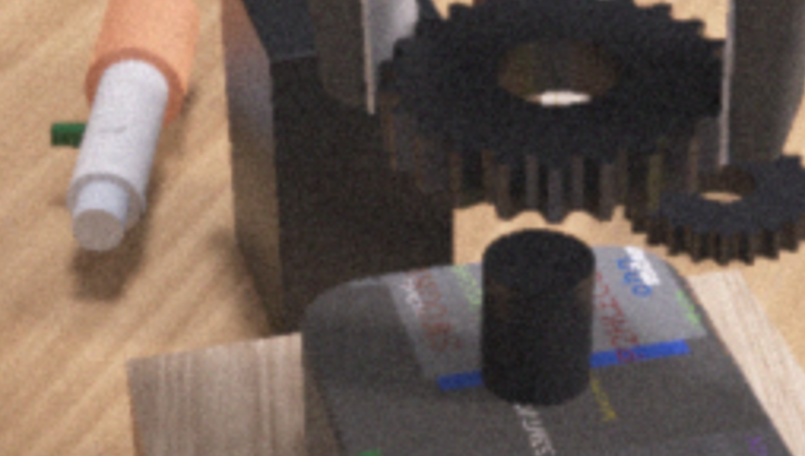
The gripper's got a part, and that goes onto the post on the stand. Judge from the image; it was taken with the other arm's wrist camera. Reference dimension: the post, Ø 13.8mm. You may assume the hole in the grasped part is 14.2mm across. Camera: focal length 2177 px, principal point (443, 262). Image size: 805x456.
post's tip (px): (538, 259)
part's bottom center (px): (557, 125)
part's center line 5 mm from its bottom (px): (557, 87)
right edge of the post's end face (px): (596, 261)
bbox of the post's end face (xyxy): [481, 228, 595, 292]
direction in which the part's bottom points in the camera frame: [0.03, 0.82, 0.58]
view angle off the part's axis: 58°

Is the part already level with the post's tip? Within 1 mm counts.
no
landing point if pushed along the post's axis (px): (553, 265)
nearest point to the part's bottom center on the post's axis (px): (542, 119)

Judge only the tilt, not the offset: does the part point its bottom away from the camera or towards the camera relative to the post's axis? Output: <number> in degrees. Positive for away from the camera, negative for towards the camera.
1

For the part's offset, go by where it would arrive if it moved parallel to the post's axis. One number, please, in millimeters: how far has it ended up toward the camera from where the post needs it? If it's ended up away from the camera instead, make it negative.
+1.2 mm

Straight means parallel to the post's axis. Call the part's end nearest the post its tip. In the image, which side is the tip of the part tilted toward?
Right

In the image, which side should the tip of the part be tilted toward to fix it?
Left
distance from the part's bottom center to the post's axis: 2.1 mm
